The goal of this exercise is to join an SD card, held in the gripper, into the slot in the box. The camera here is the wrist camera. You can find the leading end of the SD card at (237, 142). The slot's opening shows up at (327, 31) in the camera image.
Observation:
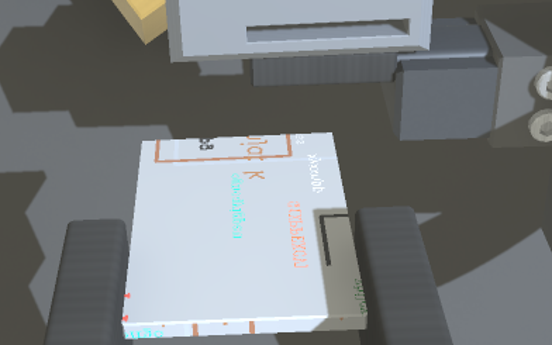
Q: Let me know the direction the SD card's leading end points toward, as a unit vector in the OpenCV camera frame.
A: [0.00, -0.51, 0.86]

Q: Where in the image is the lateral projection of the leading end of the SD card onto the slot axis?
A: (351, 135)

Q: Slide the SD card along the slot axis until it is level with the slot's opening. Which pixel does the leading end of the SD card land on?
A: (232, 37)

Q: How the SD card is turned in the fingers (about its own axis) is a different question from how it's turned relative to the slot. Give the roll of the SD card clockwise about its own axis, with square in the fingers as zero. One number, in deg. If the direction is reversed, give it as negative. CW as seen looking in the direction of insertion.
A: 0

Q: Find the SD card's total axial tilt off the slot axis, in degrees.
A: 0
